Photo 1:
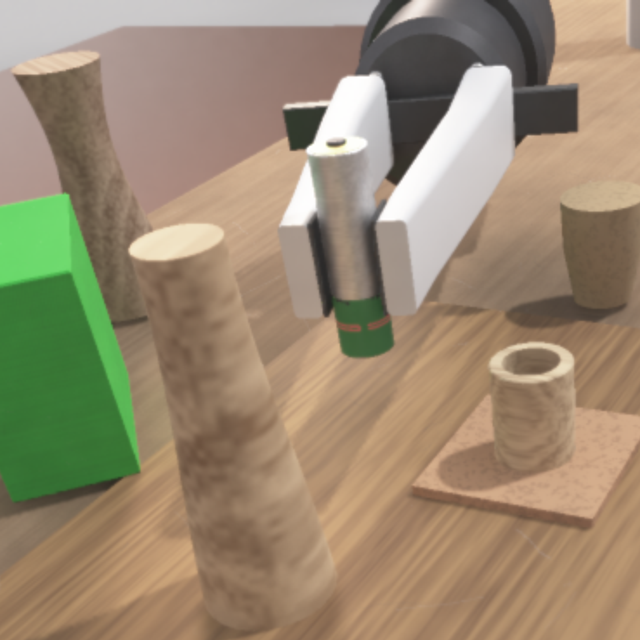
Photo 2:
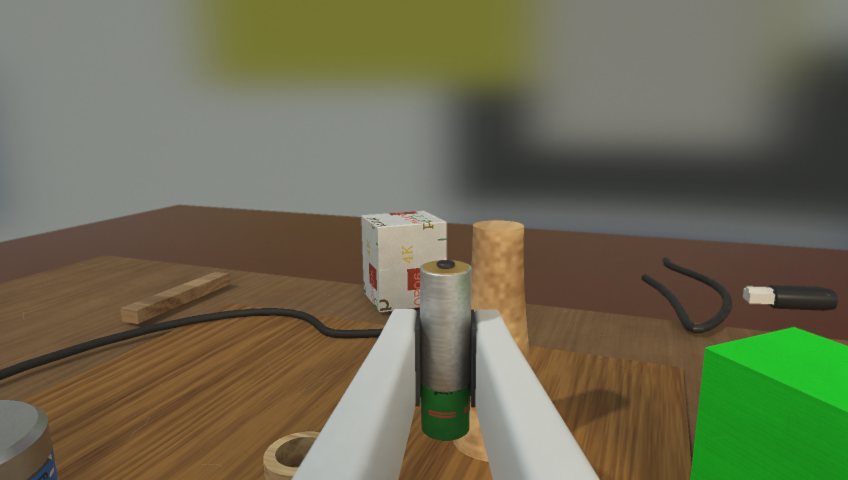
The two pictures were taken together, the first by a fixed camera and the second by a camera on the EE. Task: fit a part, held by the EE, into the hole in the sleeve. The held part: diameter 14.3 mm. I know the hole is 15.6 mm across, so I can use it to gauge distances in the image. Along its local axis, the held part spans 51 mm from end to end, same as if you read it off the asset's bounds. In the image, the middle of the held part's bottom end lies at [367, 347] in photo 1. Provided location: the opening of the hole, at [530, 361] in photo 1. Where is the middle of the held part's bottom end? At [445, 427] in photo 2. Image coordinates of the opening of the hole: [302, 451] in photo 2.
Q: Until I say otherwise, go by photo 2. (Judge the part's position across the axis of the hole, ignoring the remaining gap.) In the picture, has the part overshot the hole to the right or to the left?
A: It has overshot to the right.

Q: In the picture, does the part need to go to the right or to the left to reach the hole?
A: It needs to go to the left.

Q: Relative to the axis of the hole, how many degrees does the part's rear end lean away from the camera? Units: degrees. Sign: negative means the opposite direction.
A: -1
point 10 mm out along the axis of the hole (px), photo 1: [529, 325]
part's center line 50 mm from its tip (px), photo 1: [336, 145]
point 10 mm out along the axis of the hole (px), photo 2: [300, 421]
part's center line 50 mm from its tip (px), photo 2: [445, 266]
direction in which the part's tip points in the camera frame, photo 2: [0.01, 0.97, 0.25]
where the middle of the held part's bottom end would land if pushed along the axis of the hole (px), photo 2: [445, 447]
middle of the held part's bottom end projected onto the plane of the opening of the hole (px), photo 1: [371, 370]

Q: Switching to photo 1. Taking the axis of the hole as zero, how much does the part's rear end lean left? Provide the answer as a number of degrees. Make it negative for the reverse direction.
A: 0

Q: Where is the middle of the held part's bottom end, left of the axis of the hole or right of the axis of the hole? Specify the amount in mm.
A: left, 42.3 mm

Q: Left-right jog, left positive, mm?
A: -42.3 mm
